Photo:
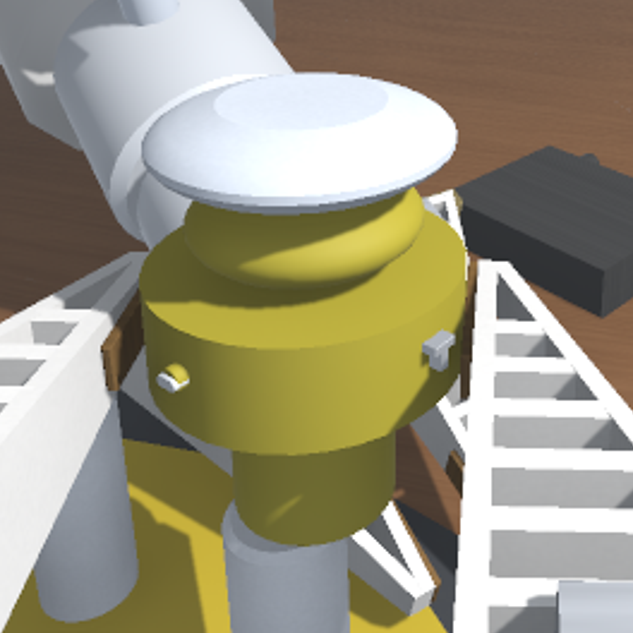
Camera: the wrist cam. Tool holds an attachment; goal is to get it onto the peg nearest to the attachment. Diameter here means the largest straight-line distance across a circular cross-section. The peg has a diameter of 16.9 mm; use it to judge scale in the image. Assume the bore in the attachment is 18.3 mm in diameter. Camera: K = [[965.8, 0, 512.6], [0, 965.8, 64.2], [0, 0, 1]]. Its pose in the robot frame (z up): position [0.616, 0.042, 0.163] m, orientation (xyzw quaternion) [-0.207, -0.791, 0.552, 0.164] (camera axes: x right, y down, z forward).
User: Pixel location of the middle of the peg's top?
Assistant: (284, 510)
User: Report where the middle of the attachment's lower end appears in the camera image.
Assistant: (316, 487)
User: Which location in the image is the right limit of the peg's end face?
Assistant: (337, 501)
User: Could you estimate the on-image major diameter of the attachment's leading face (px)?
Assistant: 162 px
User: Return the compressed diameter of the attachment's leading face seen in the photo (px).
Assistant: 110 px
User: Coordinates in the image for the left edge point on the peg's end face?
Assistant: (230, 518)
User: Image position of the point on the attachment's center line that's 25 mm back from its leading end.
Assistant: (311, 332)
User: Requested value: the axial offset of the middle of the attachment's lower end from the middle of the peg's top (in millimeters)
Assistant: 2.0 mm
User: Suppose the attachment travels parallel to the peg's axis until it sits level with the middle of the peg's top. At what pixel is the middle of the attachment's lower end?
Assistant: (316, 498)
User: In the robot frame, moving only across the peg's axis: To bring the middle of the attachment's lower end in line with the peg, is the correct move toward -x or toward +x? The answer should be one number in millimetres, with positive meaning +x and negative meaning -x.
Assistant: 4.7
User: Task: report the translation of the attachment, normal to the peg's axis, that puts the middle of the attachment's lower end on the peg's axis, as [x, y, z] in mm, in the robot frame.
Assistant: [4.7, -0.1, 0.0]
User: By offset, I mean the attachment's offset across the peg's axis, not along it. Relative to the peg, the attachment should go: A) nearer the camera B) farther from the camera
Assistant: A
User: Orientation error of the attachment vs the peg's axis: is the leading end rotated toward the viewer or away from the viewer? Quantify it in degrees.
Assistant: Toward, 2°
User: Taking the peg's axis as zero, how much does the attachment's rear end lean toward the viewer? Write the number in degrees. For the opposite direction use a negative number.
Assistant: -2
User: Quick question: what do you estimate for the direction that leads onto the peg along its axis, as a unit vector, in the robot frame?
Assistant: [0.00, 0.00, -1.00]
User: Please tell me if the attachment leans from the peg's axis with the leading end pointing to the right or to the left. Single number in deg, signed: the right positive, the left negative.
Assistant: -1
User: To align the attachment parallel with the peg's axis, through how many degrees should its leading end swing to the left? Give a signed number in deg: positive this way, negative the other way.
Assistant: -1
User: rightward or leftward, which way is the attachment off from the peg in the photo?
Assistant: rightward
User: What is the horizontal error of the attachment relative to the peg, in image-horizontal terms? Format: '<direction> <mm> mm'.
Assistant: right 4.5 mm
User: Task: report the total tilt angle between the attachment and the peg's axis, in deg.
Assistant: 2°
